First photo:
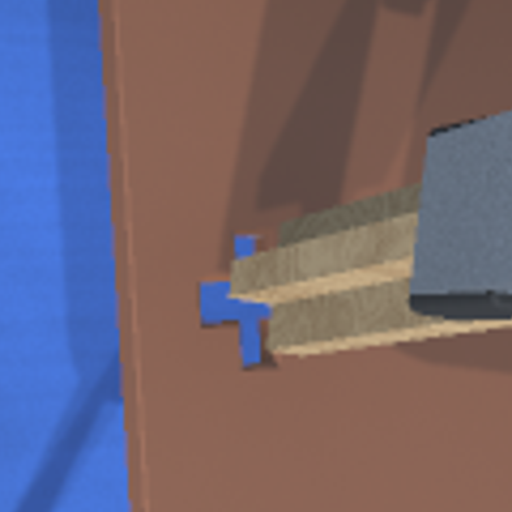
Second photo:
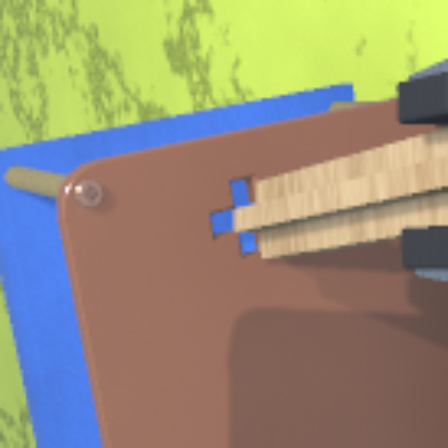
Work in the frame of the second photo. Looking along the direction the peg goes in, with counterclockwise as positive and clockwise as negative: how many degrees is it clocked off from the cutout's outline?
-12°
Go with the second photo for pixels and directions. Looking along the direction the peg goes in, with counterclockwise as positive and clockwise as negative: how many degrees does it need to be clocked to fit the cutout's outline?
12°
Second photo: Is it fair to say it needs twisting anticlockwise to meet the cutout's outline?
Yes
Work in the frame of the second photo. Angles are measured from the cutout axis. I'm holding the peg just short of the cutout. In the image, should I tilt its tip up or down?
Up
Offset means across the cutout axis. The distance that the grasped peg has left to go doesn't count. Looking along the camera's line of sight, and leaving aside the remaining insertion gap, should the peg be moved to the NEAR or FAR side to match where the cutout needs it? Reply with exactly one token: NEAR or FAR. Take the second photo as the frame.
NEAR
